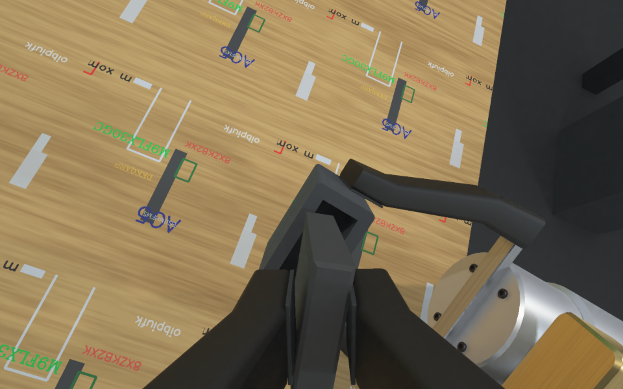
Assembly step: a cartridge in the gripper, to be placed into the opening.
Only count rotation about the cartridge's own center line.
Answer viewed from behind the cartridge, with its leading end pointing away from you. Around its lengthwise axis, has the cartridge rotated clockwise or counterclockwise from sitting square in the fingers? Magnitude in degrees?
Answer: Clockwise, 10.1 deg

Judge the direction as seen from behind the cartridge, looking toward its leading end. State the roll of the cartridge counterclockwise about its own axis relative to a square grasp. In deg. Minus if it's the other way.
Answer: -10.1
